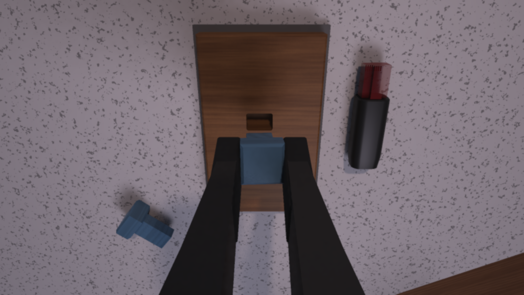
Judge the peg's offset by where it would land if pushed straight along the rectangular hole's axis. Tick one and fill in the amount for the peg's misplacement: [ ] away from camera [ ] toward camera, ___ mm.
Away from camera, 2.4 mm
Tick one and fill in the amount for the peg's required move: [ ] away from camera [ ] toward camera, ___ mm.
Toward camera, 2.4 mm
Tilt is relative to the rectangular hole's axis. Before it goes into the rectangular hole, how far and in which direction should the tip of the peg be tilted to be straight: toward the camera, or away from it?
6° toward the camera
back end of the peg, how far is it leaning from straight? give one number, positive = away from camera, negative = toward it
-6°
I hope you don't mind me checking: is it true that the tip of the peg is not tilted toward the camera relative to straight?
Yes
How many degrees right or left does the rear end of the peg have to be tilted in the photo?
3° left.
